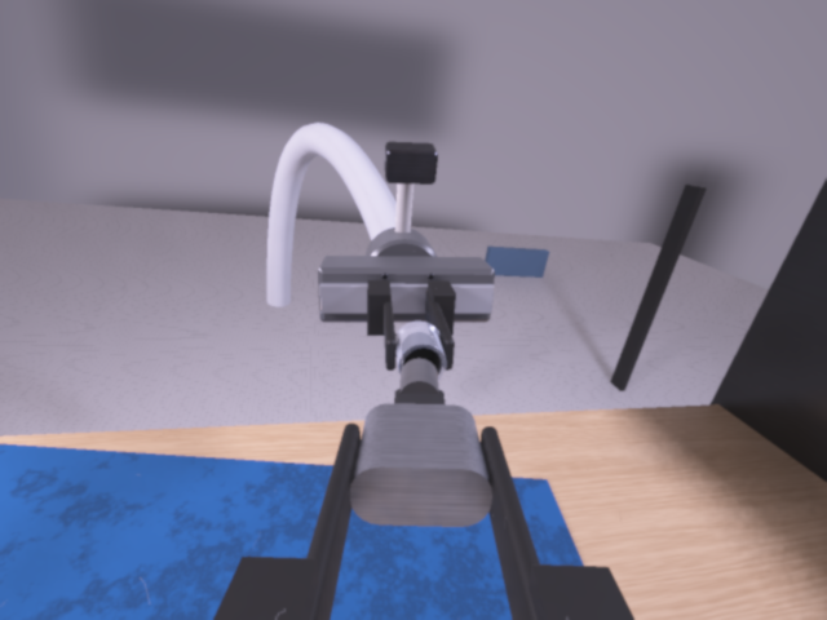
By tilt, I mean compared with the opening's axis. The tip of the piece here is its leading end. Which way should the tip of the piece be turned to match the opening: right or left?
Left

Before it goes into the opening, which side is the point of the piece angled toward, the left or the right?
It's angled toward the right.

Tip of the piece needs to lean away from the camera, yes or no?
No

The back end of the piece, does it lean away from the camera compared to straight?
No

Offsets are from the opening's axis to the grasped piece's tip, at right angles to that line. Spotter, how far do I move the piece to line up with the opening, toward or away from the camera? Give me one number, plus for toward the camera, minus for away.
-2 mm

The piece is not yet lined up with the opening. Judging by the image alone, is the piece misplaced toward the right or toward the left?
Toward the left

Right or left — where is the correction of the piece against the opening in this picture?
Right

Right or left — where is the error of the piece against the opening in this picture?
Left
